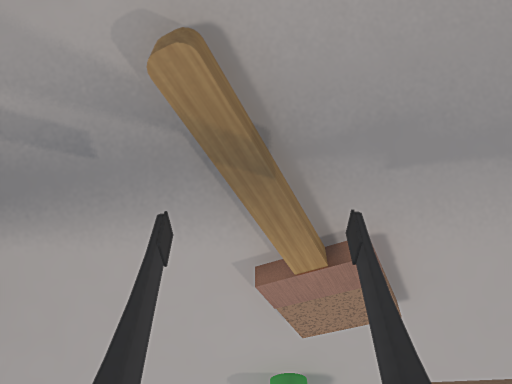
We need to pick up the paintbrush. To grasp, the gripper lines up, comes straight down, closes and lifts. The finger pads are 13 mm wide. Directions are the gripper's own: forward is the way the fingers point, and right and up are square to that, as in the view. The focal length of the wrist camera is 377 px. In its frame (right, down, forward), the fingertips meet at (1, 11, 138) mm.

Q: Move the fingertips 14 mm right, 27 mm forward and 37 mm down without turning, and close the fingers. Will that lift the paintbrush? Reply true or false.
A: true
